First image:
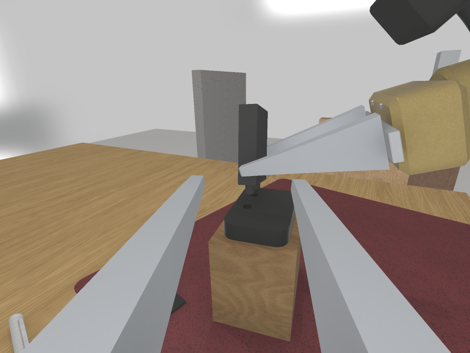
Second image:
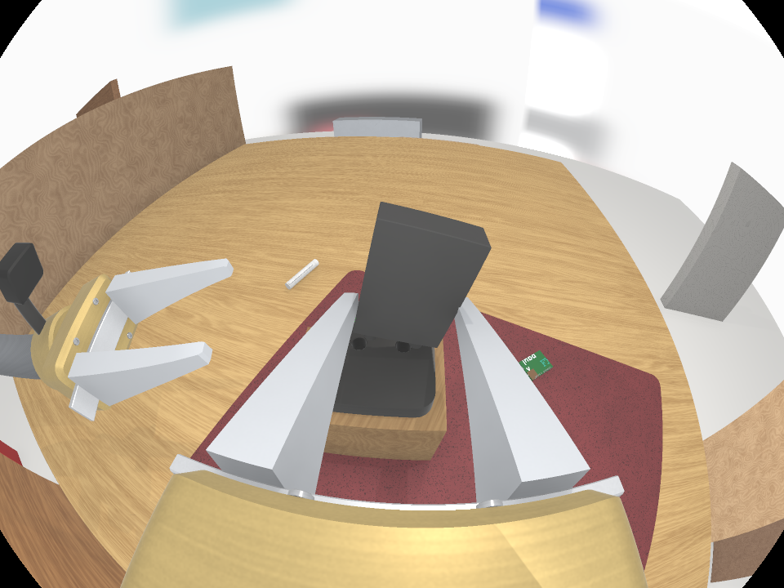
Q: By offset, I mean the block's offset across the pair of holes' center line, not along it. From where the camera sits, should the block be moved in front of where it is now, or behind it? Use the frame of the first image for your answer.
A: in front
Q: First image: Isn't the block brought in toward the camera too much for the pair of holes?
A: No
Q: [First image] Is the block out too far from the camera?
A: Yes
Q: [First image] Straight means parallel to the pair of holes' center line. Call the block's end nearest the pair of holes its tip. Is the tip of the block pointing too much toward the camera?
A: Yes
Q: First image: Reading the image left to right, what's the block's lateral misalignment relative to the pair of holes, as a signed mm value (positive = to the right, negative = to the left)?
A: +2 mm
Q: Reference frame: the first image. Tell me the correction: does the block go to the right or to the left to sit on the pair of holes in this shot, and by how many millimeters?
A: To the left, 2 millimeters
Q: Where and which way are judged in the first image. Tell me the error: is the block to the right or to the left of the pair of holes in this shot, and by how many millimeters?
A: To the right, 2 millimeters
